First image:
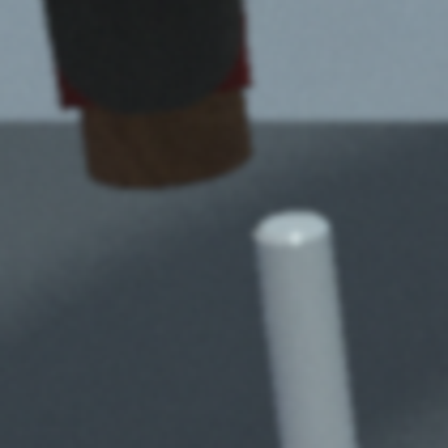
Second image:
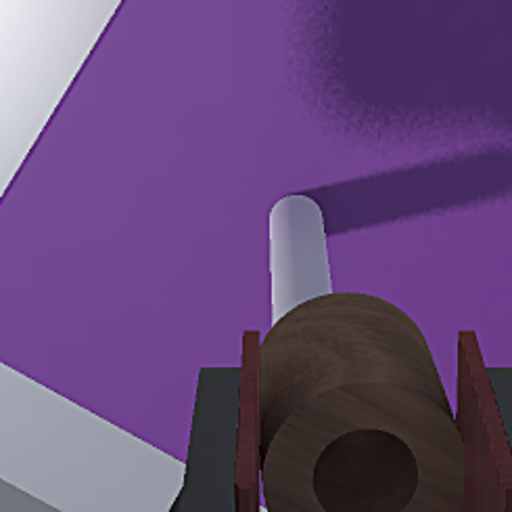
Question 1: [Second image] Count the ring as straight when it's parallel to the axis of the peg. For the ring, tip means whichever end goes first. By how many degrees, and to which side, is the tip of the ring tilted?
3° to the left
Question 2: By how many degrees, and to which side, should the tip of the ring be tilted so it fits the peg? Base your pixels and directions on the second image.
3° to the right
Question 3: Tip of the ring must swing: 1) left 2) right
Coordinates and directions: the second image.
2
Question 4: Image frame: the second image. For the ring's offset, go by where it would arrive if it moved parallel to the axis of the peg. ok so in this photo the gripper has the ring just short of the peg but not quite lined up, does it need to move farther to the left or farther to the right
farther to the left
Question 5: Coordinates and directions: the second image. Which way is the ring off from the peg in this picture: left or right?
right
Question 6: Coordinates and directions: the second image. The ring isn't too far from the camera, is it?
No, it isn't.
